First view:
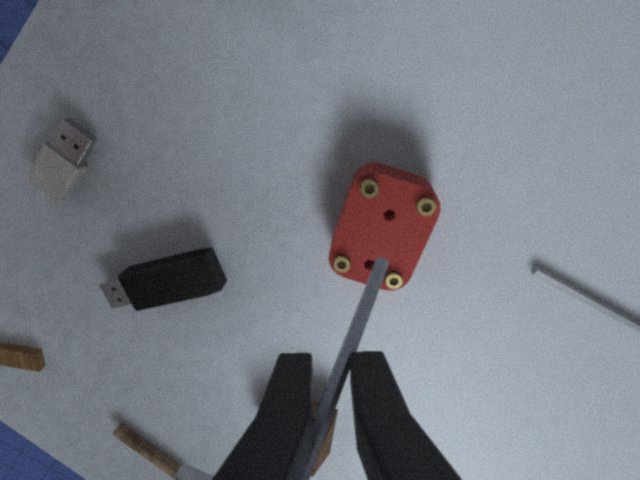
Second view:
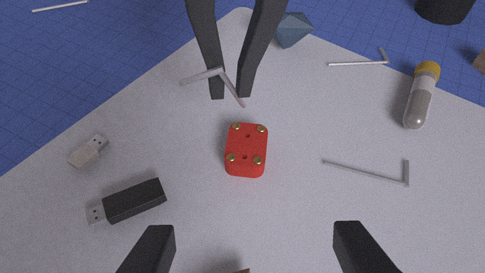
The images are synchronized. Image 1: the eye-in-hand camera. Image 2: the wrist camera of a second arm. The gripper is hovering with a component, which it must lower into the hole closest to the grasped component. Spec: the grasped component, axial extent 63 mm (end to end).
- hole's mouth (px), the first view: (389, 215)
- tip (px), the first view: (382, 260)
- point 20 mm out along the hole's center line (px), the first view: (393, 239)
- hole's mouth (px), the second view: (247, 135)
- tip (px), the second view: (243, 106)
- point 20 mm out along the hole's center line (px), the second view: (248, 118)
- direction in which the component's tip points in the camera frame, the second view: [0.20, 0.20, 0.96]
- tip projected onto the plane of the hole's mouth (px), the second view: (243, 136)
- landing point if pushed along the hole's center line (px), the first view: (379, 215)
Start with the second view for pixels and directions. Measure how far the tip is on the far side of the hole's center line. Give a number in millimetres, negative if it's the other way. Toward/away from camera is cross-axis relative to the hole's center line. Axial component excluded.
-1
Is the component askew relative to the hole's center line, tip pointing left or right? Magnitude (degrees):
right, 11.5°
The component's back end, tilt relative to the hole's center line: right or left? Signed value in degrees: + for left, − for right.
11.5
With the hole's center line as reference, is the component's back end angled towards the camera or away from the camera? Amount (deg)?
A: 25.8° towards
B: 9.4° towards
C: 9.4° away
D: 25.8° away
A
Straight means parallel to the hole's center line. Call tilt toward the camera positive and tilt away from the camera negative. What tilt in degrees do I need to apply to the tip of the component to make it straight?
+25.8°
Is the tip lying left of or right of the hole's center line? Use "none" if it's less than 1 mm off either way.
left
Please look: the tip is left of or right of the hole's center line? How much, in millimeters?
left, 3 mm
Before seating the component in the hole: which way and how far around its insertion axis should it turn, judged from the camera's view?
clockwise 19.1°
